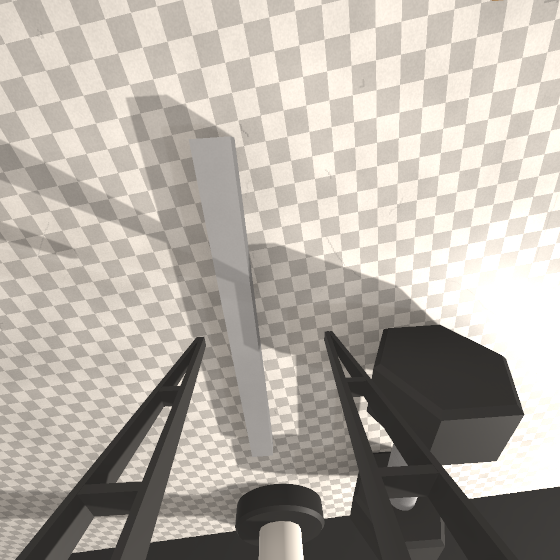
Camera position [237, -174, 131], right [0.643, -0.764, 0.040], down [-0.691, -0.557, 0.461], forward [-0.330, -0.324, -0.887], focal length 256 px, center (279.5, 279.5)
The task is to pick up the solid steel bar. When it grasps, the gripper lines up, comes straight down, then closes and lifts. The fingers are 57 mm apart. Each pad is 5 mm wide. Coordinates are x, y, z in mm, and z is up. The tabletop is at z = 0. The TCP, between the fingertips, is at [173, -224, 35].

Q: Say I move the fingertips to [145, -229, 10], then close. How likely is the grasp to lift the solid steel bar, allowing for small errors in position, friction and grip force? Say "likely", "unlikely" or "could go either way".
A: likely

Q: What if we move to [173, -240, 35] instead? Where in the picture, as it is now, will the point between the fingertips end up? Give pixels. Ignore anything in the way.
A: [289, 353]

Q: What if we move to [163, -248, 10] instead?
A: [285, 339]
